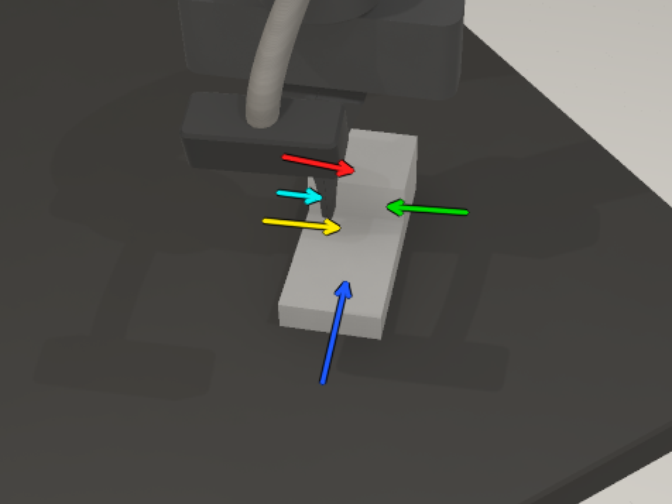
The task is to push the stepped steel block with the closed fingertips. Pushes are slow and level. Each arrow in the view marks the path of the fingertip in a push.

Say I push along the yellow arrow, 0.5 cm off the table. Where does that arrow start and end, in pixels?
From (264, 220) to (337, 228)

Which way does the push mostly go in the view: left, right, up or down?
right

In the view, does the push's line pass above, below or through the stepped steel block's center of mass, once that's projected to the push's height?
Through it

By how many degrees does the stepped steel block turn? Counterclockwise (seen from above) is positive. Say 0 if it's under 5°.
0
